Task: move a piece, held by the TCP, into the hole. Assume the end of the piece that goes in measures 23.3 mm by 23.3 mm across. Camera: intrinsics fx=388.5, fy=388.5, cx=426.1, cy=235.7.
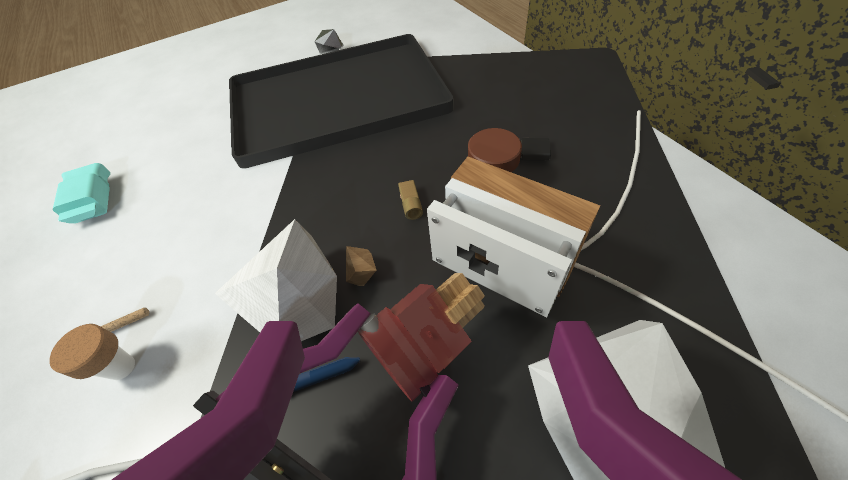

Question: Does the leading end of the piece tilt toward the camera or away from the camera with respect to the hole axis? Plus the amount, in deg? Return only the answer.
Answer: 4° toward
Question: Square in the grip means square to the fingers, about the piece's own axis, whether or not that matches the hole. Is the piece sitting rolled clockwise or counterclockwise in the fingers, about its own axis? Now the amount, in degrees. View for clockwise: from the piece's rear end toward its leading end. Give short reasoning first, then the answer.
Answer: Across its leading end, its midline runs from (459, 273) to (481, 304)
Square in the fingers, that would run from (458, 273) to (483, 305)
So it's rolled about 11° clockwise
So: 11° clockwise
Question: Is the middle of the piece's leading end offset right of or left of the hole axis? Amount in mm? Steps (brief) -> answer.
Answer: Leading end at (470, 289), hole at (477, 260)
Gap along the axis ≈ 17.0 mm
Pushed straight in, it lands at (485, 266)
Its miss has a component of 10.0 px right
Scale that way ≈ 1.78 px/mm
Offset = 10.0 / 1.78 = 5.6 mm
So: 5.6 mm right
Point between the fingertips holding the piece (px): (404, 345)
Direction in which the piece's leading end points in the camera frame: [0.73, -0.58, 0.36]
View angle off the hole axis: 61°
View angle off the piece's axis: 69°
